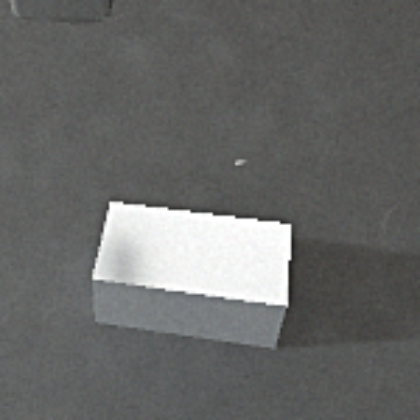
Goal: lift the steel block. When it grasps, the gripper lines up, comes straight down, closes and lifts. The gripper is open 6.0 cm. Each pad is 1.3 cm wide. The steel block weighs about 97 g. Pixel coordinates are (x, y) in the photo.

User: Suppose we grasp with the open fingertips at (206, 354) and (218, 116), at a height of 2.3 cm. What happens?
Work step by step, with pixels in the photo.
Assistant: Way in: clear.
Between the pads: nothing. They close 0.7 cm short of it.
Answer: The fingers miss it, and close on air.
